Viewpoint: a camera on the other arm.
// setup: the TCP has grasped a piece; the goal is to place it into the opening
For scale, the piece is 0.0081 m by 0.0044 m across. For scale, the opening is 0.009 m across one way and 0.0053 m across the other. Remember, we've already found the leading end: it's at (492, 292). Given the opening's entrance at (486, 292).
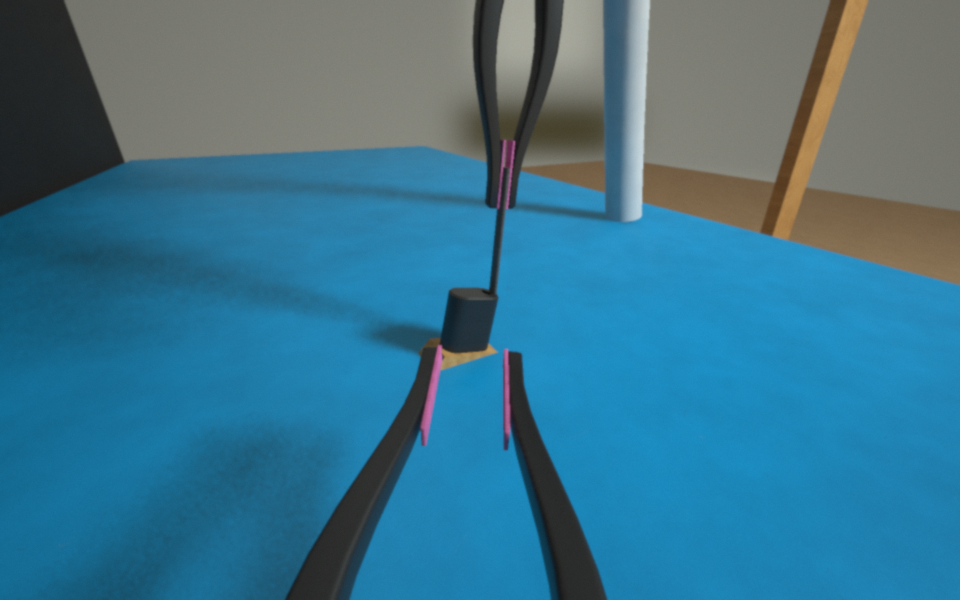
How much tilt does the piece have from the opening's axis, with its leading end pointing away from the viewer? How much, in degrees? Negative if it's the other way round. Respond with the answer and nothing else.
+4

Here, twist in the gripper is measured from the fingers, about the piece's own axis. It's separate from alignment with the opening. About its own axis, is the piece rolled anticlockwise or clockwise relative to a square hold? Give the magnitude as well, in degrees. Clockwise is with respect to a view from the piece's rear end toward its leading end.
Unclear from this view: probably between 26° clockwise and 13° anticlockwise. I'd look again from closer, or from another side.

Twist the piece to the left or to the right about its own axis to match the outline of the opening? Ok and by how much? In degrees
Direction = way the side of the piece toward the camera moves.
Unclear from this view: somewhere between 26° left and 13° right. A closer look or another angle would help.

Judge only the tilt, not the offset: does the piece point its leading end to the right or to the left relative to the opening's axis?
right
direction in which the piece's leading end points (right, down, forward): [-0.09, 0.92, 0.39]
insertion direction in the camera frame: [-0.19, 0.92, 0.33]

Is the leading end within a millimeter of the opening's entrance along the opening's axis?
yes
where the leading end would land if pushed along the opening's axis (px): (492, 292)
